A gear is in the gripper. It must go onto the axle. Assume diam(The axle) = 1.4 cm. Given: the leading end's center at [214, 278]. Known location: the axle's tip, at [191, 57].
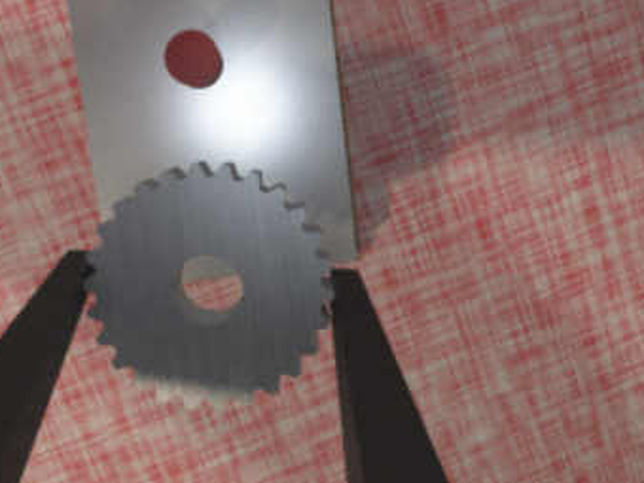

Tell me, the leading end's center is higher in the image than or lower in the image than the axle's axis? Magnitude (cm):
4.95 cm lower
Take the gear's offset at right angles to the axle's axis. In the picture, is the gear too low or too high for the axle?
It's too low in the picture.
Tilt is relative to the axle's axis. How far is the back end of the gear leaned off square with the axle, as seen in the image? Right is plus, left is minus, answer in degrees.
-4°
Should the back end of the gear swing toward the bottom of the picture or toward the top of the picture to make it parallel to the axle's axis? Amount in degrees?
0 deg
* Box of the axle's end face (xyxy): [164, 29, 219, 85]
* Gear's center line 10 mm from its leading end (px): [207, 289]
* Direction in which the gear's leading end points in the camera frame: [0.07, -0.12, 0.99]
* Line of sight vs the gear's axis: 15 deg
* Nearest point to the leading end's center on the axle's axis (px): [178, 45]
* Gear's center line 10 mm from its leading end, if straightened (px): [211, 289]
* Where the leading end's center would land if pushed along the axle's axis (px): [221, 250]
